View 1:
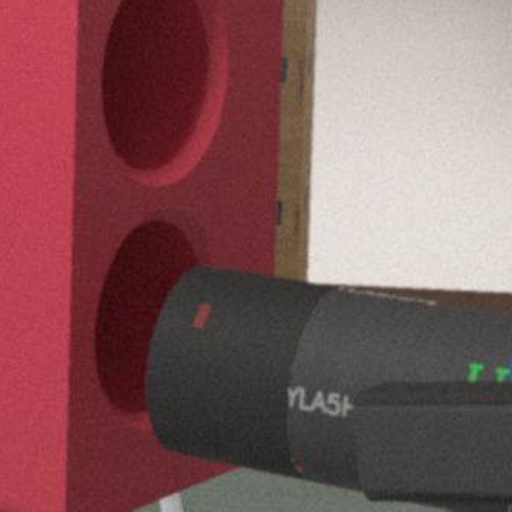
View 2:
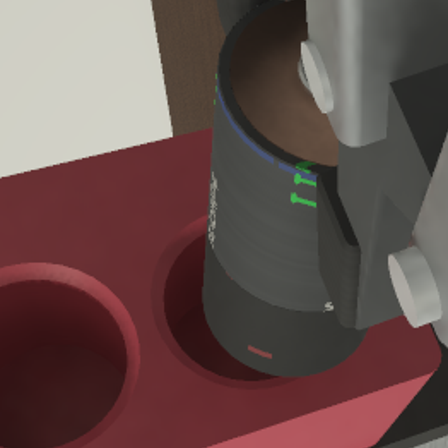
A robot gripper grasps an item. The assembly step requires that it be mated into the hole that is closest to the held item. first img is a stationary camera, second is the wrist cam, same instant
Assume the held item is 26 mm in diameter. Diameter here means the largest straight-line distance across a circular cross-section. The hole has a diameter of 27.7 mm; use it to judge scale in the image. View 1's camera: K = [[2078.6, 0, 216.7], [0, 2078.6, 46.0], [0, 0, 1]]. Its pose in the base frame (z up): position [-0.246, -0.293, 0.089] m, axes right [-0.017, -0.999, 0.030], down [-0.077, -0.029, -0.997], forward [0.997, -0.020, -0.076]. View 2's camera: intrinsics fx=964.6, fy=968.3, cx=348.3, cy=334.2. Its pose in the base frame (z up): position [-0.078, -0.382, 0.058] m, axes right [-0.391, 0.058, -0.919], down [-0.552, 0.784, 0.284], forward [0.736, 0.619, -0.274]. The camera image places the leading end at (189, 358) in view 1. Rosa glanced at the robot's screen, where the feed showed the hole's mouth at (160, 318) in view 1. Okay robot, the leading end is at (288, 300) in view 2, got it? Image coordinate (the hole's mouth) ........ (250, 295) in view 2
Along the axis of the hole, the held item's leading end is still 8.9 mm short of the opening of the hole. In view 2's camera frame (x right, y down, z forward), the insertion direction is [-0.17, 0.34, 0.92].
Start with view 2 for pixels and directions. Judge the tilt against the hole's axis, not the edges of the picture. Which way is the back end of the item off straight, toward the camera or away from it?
Away from the camera, by 6°.
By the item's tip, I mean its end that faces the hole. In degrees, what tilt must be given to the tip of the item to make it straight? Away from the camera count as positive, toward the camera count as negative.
+6°
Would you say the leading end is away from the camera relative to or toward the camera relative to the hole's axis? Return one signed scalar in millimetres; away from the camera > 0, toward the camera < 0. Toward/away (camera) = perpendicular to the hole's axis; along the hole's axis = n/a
-3
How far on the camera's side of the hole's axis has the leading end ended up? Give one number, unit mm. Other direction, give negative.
3
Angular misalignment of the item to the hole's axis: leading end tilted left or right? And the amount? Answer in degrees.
right, 1°
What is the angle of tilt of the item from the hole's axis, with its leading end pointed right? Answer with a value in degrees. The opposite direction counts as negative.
1
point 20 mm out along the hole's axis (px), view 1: (280, 338)
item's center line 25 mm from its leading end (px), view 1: (356, 389)
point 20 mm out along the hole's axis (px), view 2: (260, 241)
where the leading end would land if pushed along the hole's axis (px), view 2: (282, 321)
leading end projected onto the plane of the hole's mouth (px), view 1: (136, 349)
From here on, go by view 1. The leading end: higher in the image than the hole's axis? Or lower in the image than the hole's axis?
lower
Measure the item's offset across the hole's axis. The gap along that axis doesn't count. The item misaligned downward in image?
Yes
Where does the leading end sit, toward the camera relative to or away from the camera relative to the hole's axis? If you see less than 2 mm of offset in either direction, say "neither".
toward
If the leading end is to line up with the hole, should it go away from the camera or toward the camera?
away
